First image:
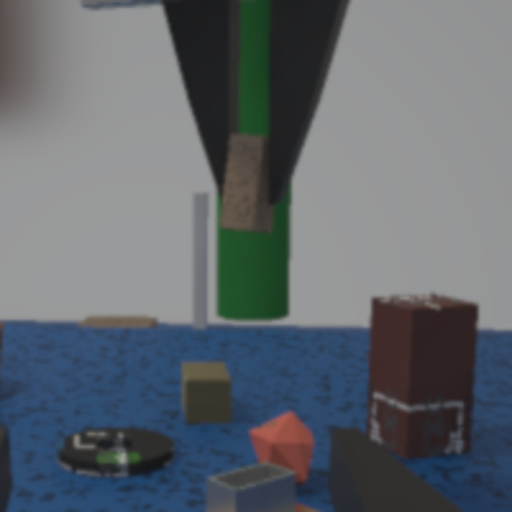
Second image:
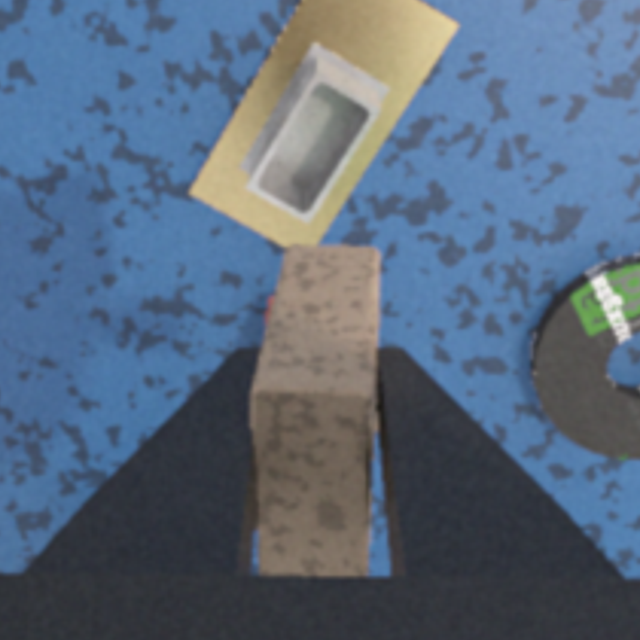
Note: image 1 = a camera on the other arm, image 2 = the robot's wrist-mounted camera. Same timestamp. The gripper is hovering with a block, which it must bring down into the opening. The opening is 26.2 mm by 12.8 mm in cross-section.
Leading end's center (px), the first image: (246, 231)
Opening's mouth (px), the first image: (251, 475)
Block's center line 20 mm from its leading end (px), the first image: (253, 171)
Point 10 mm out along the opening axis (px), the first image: (252, 448)
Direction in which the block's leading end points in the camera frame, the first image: [-0.11, 0.99, 0.12]
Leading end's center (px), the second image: (332, 331)
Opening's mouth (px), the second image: (312, 149)
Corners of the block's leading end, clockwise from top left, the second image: (285, 242), (380, 245), (376, 414), (289, 409)
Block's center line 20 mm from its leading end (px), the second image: (319, 427)
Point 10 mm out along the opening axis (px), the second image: (312, 163)
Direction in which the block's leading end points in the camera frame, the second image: [0.11, -0.45, 0.88]
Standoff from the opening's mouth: 8.6 cm
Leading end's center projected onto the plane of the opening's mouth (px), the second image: (327, 150)
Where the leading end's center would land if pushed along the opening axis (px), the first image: (243, 474)
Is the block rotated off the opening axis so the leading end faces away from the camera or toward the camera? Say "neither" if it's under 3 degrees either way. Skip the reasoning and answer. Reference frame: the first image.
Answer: Toward
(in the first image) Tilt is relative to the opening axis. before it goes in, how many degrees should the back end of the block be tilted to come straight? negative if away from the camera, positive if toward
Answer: +4.8°
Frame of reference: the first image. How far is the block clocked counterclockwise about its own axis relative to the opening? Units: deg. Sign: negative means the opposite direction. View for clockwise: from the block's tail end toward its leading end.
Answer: 31.3
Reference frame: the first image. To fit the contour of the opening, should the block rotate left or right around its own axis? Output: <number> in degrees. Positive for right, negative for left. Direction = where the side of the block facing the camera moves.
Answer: -31.3
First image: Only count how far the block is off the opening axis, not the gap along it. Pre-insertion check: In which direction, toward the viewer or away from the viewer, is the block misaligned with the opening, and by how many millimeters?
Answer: Away from the viewer, 1 mm
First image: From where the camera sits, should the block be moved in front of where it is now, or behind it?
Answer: in front
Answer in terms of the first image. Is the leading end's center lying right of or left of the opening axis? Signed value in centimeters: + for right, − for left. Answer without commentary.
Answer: -0.3
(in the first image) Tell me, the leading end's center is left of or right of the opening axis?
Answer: Left
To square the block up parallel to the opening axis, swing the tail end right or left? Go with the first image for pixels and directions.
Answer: Left
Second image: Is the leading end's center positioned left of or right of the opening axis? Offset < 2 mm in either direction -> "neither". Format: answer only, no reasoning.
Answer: Right
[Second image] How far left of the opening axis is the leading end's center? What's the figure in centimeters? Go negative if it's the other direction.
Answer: -0.3
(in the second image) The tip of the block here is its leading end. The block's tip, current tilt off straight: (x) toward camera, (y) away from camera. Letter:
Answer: x
